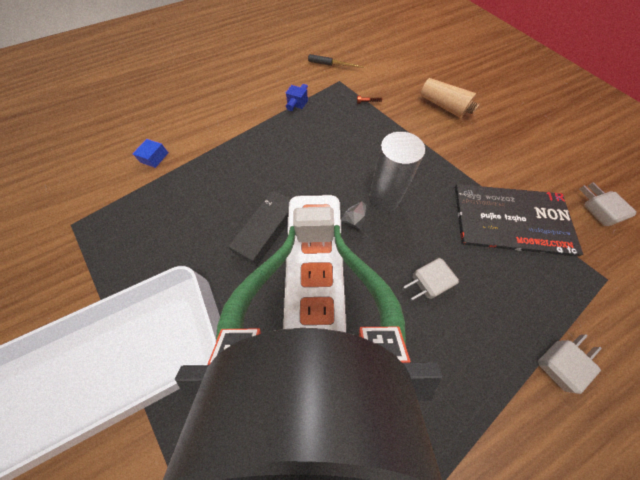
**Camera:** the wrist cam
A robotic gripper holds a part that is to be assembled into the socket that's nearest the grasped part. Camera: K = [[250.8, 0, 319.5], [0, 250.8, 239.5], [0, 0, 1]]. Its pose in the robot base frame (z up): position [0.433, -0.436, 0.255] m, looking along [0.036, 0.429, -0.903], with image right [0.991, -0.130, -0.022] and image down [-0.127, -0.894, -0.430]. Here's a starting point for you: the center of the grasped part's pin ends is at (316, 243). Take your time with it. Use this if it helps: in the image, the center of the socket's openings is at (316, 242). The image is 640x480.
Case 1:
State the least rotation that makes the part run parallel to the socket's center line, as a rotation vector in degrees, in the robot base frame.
[-1, 1, 0]
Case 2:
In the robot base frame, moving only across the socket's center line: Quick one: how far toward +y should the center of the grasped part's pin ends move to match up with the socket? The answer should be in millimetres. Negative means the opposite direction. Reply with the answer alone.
4.7
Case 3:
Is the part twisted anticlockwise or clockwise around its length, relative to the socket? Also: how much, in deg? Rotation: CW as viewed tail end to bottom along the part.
0°
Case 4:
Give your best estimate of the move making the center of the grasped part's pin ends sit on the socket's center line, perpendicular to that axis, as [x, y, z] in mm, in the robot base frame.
[0.4, 4.7, 0.0]
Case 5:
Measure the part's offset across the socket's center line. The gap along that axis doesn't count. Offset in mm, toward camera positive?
4.7 mm
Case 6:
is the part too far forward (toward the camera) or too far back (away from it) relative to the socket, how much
too far forward, 4.7 mm
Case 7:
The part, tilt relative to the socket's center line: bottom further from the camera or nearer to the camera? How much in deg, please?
1° further
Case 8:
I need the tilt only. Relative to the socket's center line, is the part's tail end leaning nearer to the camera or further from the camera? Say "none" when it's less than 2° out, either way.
none
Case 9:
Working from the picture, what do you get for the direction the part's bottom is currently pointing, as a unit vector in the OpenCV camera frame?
[0.03, 0.42, 0.91]
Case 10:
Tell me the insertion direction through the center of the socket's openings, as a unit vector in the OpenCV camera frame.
[0.02, 0.43, 0.90]
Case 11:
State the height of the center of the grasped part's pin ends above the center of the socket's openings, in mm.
7.7
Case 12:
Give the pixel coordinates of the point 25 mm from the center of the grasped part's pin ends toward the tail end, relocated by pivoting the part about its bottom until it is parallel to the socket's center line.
(315, 230)
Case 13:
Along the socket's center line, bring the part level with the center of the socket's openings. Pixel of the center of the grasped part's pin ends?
(316, 246)
